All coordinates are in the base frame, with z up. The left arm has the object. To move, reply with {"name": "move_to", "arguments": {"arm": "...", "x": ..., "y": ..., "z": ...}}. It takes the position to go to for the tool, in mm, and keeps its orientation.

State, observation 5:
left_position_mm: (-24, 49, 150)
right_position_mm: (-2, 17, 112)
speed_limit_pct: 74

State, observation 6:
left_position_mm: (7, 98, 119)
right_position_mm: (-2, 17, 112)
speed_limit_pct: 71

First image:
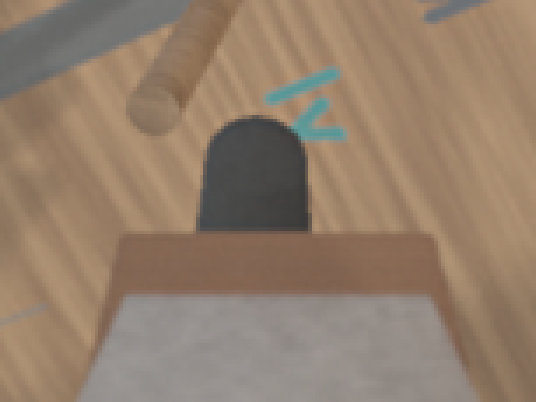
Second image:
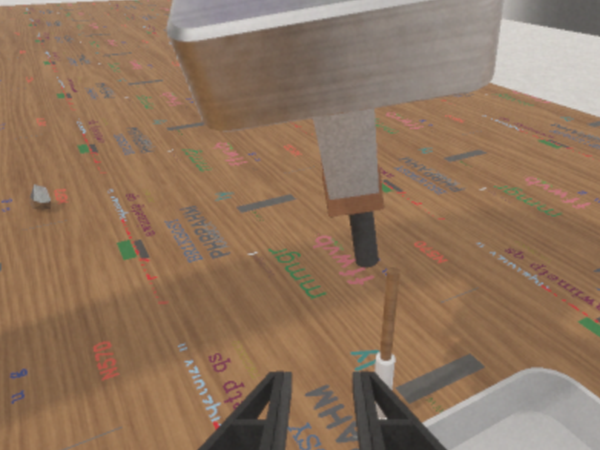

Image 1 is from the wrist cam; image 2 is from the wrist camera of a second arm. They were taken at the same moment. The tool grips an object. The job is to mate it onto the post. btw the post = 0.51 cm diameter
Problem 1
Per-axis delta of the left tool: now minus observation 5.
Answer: (31, 49, -31)
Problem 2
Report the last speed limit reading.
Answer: 71%
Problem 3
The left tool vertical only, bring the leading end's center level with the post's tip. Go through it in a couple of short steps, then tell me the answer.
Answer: Now at (7, 98, 119)
Move by (0, 0, -3)
x: 7 + 0 = 7
y: 98 + 0 = 98
z: 119 - 3 = 116
Answer: {"name": "move_to", "arguments": {"arm": "left", "x": 7, "y": 98, "z": 116}}
